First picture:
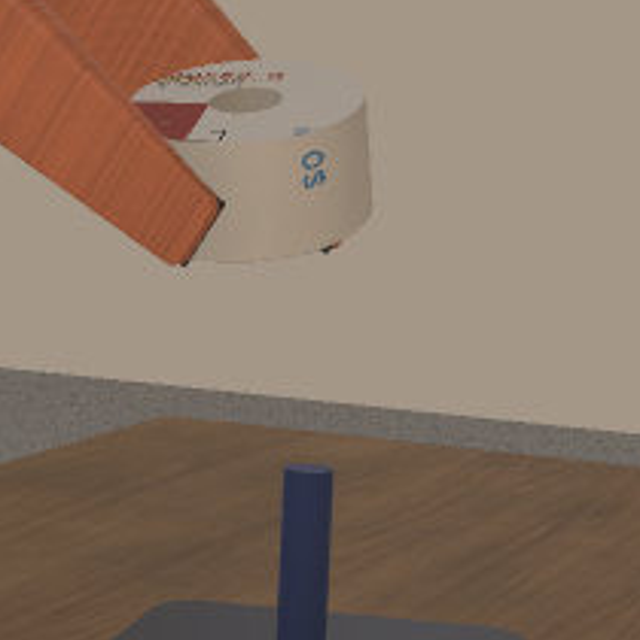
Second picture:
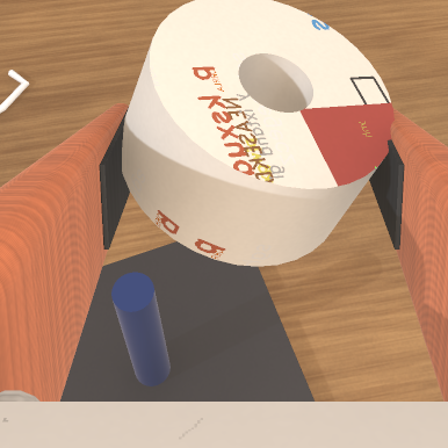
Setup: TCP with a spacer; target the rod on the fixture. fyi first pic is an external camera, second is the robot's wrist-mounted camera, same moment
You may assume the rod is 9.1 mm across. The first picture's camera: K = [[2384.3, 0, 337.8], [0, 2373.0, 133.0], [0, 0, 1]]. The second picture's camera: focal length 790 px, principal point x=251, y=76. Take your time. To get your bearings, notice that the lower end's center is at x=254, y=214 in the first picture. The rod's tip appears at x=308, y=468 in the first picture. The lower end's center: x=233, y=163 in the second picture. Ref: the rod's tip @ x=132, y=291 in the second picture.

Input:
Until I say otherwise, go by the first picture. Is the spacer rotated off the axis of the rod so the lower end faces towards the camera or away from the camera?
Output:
away
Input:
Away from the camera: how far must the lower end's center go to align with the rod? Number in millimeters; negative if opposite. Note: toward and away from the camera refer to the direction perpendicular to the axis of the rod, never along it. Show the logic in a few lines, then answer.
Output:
The first picture: lower end at x=254, y=214, rod at x=308, y=468
The second picture: lower end at x=233, y=163, rod at x=132, y=291
Let g be the gap along the axis, d the offset away from the first picture's camera, and s the offset to the right in the first picture
s ≈ -11.3 mm
In the first picture it looks 42.4 mm out along the axis: 0.98 g + 0.18 d = 42.4
In the second picture it looks 21.8 mm across the axis (right is positive): -0.97 d - 0.25 s = 21.8
Solving: g = 46.9 mm, d = -19.6 mm
Final answer: 19.6
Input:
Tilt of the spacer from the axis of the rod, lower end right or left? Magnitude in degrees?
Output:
right, 6 deg
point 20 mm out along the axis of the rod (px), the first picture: x=313, y=357
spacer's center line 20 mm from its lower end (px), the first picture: x=246, y=104
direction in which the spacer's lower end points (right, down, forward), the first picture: [0.06, 0.93, 0.36]
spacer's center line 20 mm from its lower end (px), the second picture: x=274, y=85
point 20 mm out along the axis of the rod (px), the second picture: x=121, y=246
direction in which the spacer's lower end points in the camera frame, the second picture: [-0.33, 0.68, 0.66]
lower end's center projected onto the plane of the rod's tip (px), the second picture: x=237, y=286
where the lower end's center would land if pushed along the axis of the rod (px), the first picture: x=243, y=485
